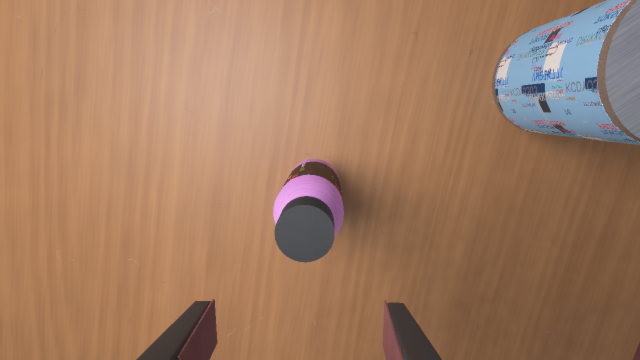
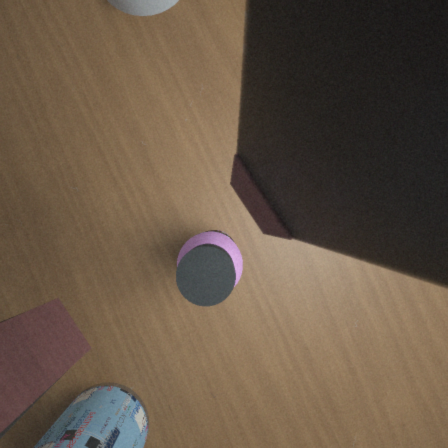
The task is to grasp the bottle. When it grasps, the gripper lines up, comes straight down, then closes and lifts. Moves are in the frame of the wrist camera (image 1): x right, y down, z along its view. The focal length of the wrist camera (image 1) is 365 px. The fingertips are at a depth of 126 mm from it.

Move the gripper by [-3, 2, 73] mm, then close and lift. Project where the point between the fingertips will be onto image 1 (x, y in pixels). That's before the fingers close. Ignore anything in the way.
[301, 273]

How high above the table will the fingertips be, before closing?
89 mm

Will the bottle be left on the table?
Yes.
